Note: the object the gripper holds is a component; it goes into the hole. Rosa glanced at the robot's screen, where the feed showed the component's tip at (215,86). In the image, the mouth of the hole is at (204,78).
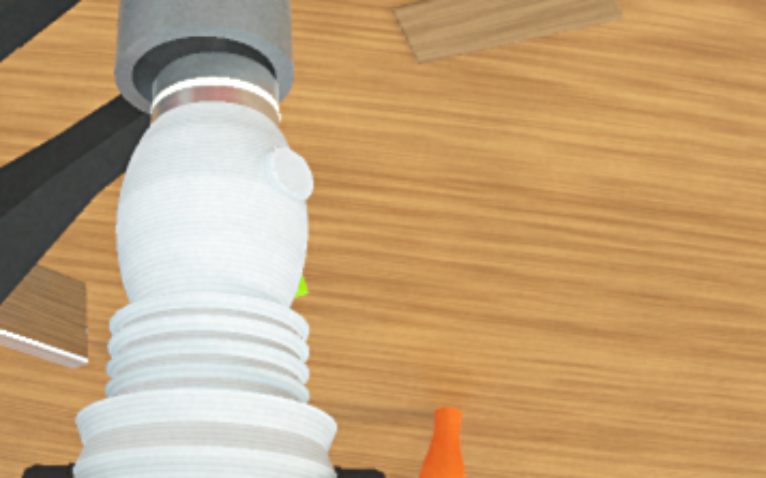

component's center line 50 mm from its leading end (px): (205,436)
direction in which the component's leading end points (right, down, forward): [0.03, -0.90, 0.44]
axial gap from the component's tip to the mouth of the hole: 0.3 mm
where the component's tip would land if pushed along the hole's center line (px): (215,84)
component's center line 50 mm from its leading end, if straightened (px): (213,437)

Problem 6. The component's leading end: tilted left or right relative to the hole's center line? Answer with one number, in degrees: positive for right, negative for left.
+1

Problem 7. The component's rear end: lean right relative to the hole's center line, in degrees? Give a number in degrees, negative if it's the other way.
-1

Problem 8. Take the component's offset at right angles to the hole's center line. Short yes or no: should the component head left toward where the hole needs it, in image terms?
Yes

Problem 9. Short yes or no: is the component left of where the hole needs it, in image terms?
No

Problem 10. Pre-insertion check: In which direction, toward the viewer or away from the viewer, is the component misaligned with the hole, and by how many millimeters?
Away from the viewer, 1.6 mm
